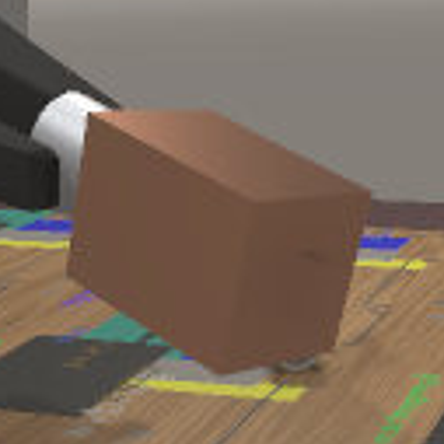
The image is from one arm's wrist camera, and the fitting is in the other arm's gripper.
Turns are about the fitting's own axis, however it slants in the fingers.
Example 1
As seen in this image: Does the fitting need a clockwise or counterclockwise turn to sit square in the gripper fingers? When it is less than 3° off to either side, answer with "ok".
Counterclockwise
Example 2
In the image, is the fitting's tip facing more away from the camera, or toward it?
Toward
